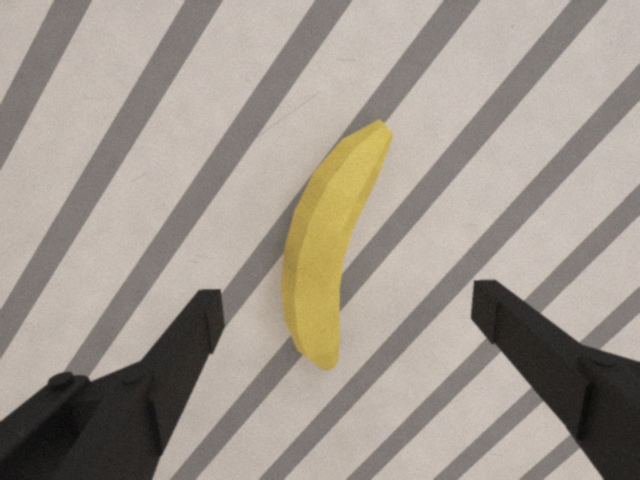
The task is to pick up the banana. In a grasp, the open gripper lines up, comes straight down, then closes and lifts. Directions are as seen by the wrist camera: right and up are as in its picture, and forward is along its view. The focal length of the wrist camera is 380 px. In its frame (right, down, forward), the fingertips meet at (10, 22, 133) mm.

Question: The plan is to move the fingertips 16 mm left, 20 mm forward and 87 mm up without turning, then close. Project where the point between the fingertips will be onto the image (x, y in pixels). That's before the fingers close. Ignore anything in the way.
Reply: (304, 78)

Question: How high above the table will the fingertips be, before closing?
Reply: 2 mm

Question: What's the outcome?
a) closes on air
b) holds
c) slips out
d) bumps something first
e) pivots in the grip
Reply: a
